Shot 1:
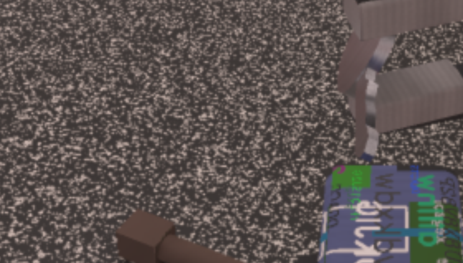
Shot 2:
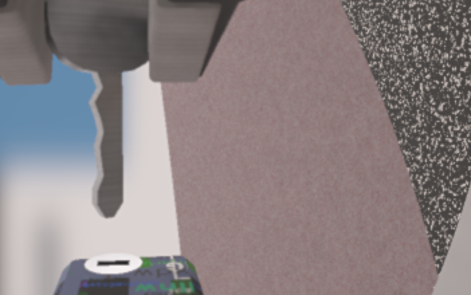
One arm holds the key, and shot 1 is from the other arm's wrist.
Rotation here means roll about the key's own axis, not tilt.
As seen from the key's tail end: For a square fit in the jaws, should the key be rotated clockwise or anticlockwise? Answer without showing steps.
clockwise
